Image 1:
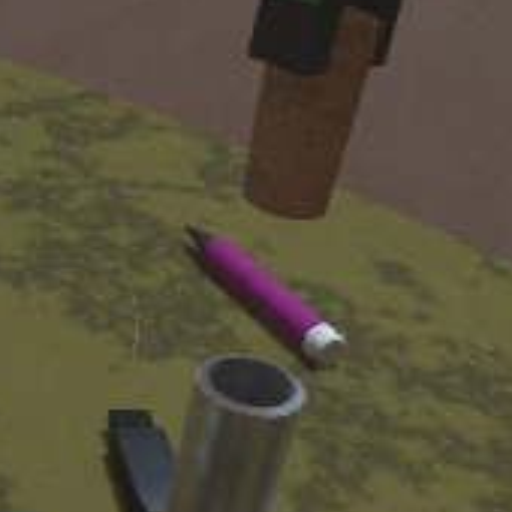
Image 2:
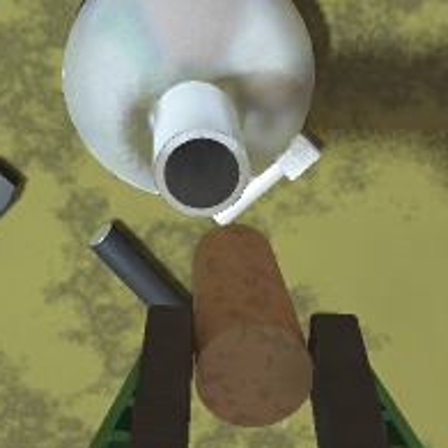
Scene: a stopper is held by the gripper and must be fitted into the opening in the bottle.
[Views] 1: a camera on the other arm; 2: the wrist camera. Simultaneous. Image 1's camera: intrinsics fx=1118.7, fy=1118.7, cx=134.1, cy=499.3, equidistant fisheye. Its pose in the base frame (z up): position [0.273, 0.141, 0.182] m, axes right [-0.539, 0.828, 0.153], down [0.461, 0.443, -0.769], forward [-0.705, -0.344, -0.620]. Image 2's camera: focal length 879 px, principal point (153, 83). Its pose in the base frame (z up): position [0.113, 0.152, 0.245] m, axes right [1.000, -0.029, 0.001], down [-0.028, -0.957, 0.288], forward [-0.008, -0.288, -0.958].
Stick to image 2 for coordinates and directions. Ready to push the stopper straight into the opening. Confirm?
No. Shift the stopper 3.1 mm left and 1.2 mm to the near side. Then push it straight in.
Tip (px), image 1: (284, 201)
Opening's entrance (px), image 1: (251, 381)
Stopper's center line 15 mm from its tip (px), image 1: (305, 110)
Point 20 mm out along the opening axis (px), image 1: (277, 278)
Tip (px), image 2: (233, 260)
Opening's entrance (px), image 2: (201, 173)
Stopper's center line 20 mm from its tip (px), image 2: (245, 330)
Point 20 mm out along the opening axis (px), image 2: (207, 217)
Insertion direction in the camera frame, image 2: [0.00, -0.29, 0.96]
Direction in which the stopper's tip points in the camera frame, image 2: [0.00, -0.29, 0.96]
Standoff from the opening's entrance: 34.3 mm
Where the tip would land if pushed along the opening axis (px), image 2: (218, 176)
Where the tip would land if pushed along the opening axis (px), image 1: (238, 387)
